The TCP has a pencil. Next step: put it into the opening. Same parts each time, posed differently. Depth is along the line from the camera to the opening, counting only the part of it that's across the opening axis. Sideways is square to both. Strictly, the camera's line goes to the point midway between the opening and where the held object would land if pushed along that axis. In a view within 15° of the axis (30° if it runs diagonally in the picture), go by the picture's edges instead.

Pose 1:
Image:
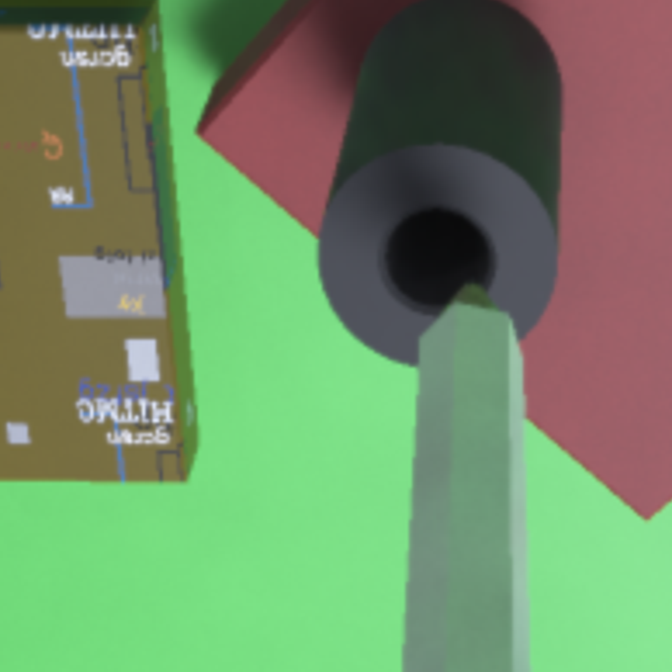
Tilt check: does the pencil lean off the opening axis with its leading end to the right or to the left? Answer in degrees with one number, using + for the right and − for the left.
-2
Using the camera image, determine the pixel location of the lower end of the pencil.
(472, 283)
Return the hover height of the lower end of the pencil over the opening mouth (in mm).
1.3 mm

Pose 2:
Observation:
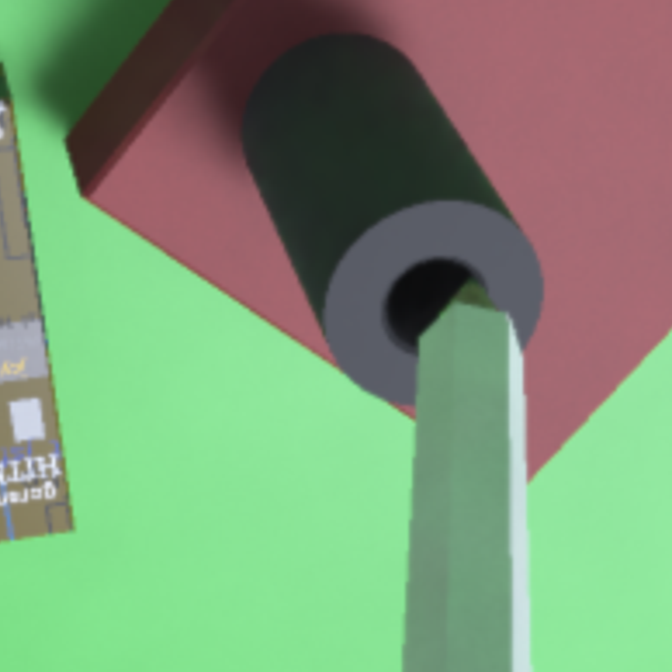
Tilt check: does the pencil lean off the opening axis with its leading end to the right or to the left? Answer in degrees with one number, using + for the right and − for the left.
+14
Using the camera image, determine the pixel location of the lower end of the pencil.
(472, 283)
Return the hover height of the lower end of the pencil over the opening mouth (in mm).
11.6 mm

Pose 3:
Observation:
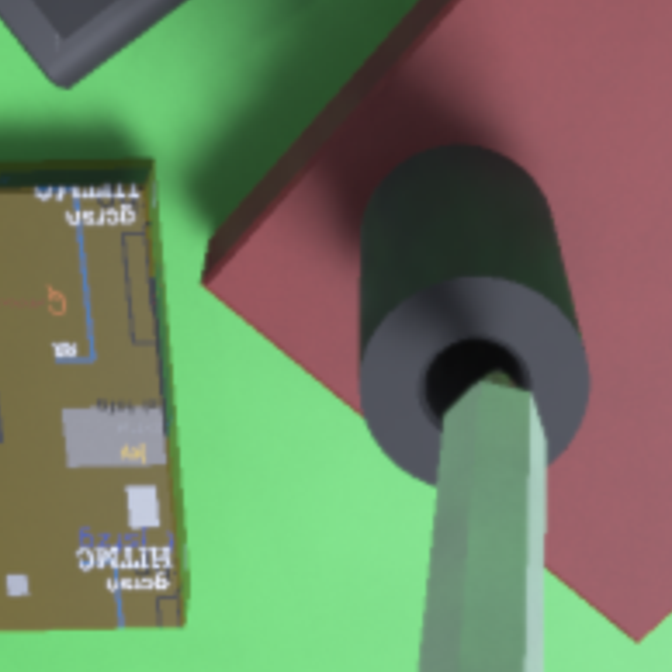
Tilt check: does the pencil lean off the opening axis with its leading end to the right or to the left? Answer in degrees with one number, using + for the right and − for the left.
+4
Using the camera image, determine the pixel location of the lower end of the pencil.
(497, 373)
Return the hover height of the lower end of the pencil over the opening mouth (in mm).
2.9 mm

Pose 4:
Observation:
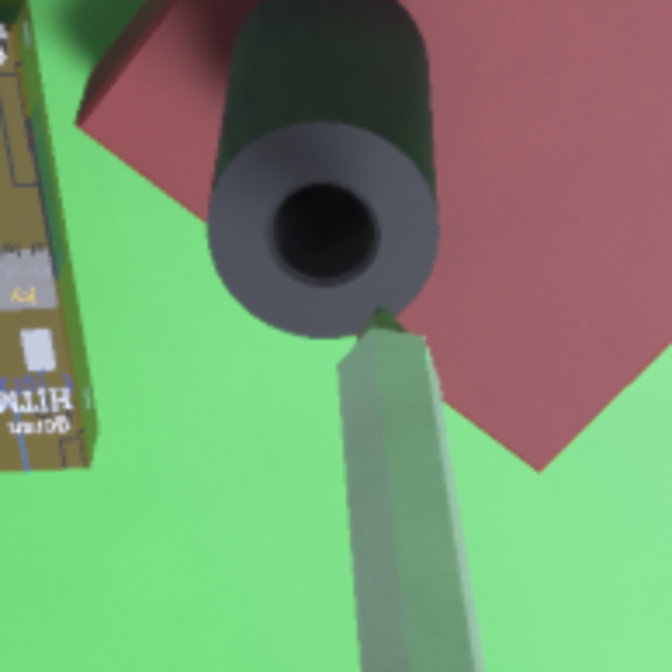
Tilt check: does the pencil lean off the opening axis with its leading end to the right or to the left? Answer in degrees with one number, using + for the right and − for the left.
-3
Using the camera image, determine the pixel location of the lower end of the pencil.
(380, 311)
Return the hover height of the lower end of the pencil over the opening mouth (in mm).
11.6 mm

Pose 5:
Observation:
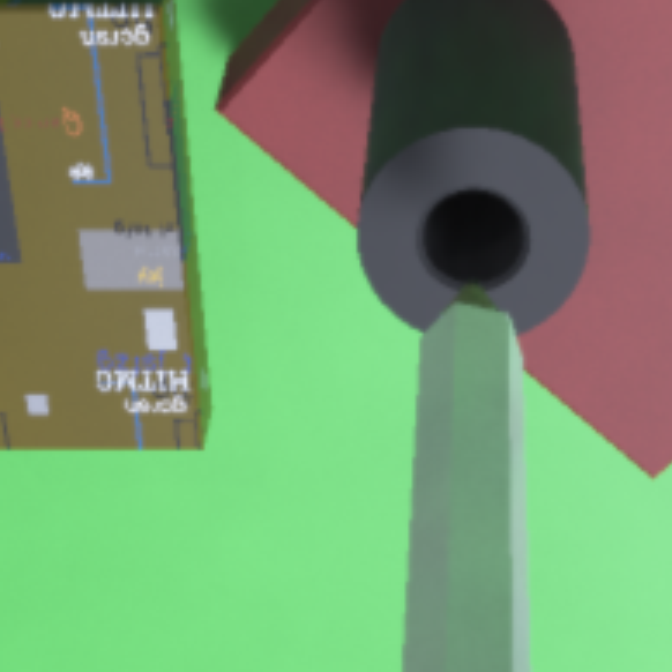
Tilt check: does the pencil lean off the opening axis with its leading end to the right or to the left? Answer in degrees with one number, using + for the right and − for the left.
0
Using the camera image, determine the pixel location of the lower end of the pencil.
(472, 283)
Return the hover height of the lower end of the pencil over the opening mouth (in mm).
10.2 mm

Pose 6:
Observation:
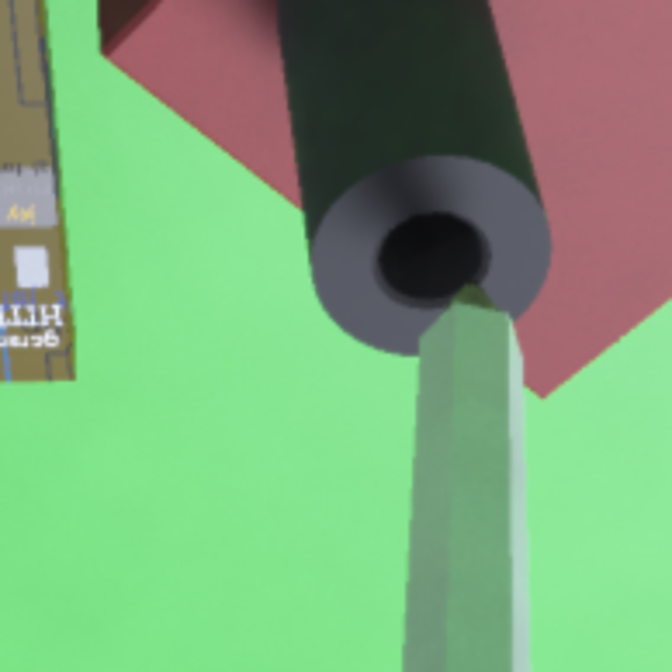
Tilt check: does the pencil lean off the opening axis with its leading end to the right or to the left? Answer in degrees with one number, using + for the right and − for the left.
+6
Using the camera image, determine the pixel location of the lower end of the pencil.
(472, 283)
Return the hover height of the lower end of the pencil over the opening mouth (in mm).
1.4 mm

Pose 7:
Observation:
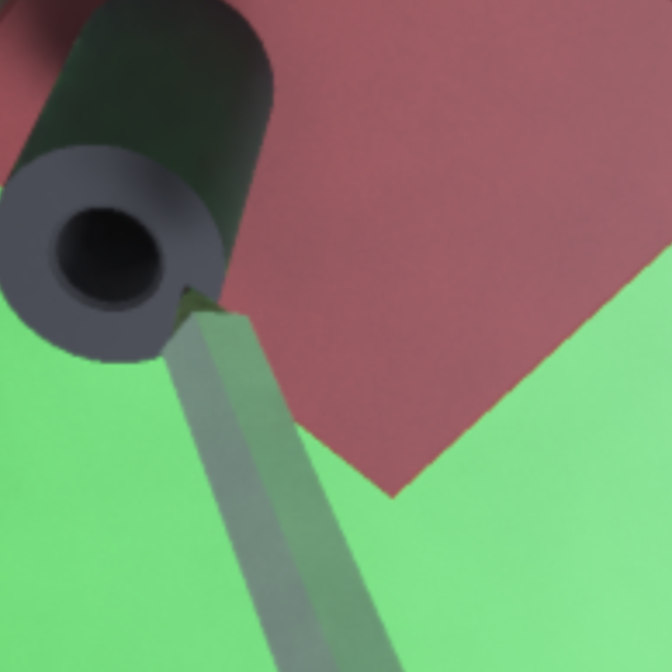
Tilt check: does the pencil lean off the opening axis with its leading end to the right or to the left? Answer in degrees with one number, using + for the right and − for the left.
-17
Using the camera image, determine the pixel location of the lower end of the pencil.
(187, 290)
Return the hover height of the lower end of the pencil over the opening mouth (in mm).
7.5 mm

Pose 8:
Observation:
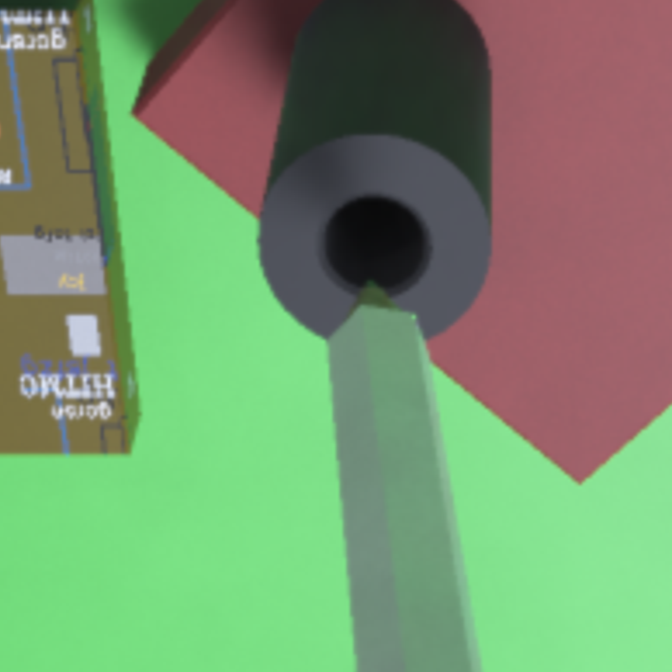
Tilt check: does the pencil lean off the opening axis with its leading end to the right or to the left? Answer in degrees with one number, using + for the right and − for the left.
-6
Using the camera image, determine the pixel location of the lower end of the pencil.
(369, 285)
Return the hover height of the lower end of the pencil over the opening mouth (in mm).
9.0 mm
